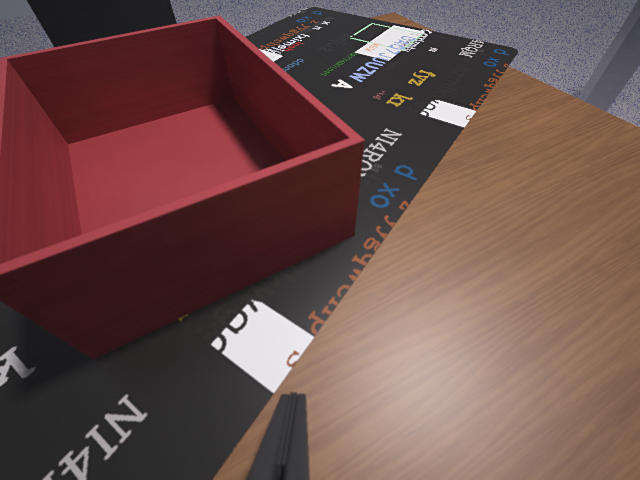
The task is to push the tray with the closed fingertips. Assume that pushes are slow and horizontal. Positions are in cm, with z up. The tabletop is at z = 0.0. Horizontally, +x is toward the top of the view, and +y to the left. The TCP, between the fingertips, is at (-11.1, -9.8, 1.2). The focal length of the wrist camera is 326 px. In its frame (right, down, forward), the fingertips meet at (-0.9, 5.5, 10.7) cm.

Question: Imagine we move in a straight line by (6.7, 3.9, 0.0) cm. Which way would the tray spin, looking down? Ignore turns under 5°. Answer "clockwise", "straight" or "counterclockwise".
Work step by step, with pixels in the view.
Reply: The push goes from (293, 406) to (217, 247).
In the view, it goes mostly up.
The center of mass is at (177, 157). Projected to the push's height, it's at (182, 169).
The push's line passes through the center of mass.
Pushing up, through the center of mass, slides it with almost no turn.
Answer: straight

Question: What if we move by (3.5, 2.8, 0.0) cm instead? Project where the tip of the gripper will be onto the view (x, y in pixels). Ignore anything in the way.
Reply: (228, 309)

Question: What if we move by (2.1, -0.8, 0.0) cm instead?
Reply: (318, 343)
